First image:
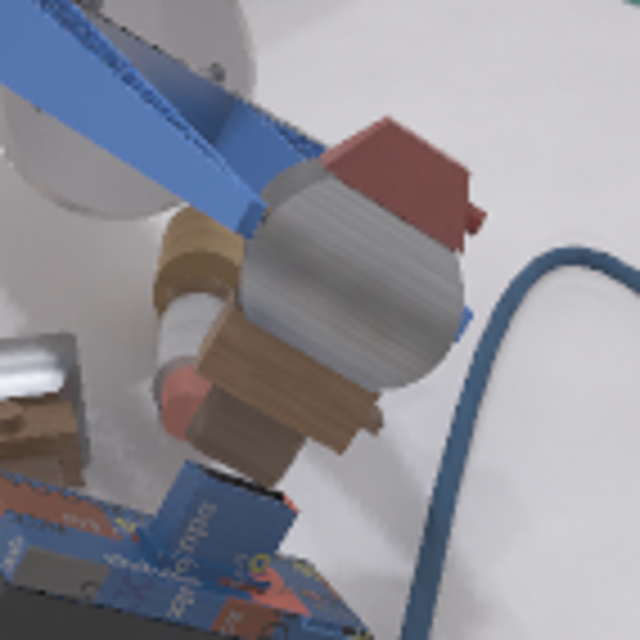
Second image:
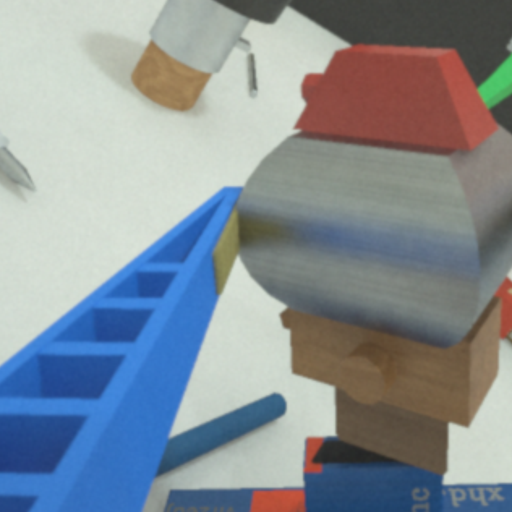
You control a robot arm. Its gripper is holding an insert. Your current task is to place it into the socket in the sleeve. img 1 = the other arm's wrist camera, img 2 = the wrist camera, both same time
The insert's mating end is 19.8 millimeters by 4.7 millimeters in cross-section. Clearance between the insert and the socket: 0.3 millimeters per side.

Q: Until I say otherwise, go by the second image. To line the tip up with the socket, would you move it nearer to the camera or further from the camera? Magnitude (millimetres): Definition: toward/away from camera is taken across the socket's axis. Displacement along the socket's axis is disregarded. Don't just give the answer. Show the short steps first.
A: The second image: tip at (394, 448), socket at (372, 450)
The first image: tip at (230, 464), socket at (244, 485)
Let g be the gap along the axis, d the offset away from the second image's camera, and s the offset to the right in the second image
s ≈ 3.6 mm
In the second image it looks 0.3 mm out along the axis: 0.73 g + 0.68 d - 0.01 s = 0.3
In the first image it looks 2.0 mm out along the axis: 0.96 g - 0.22 d - 0.16 s = 2.0
Solving: g = 2.2 mm, d = -1.9 mm
So: 1.9 mm further
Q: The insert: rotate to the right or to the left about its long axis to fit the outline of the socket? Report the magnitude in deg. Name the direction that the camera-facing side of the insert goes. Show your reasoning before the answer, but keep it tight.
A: Across its tip, its midline runs from (345, 432) to (446, 466)
Matched to the socket, that would run from (339, 449) to (449, 448)
So it's rolled about 28° to the left
So: 28° right
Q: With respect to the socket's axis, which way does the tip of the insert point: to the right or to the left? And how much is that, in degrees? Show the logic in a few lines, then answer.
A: Tip at (394, 448)
50 mm back along its center line: (394, 155)
If it were straight, that would be at (391, 164)
The difference has a component of 4.0 px to the right
At about 6.93 px/mm, that's 4.0 / 6.93 = 0.6 mm
Its tail end leans asin(0.6 / 50) = 1° that way, so its tip points to the left
So: 1° left
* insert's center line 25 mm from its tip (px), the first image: (302, 348)
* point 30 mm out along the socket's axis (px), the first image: (326, 342)
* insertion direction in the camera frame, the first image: [-0.50, 0.82, 0.27]
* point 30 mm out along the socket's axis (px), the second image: (368, 294)
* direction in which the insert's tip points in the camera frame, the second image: [0.02, 0.97, 0.23]
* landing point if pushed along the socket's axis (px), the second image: (394, 459)
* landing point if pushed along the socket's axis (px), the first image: (224, 474)
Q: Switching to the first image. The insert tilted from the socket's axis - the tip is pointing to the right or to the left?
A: left
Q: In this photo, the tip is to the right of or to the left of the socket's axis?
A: left
